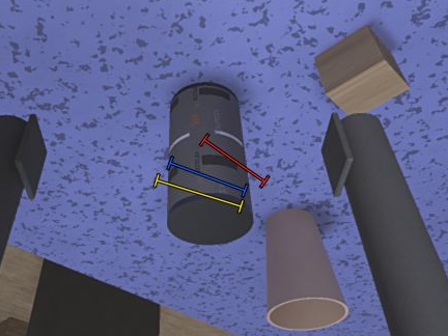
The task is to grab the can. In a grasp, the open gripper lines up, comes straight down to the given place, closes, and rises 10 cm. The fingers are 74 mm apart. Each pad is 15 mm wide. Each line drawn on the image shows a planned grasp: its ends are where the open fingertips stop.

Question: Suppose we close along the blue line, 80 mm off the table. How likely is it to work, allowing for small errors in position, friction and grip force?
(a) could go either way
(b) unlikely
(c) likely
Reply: c
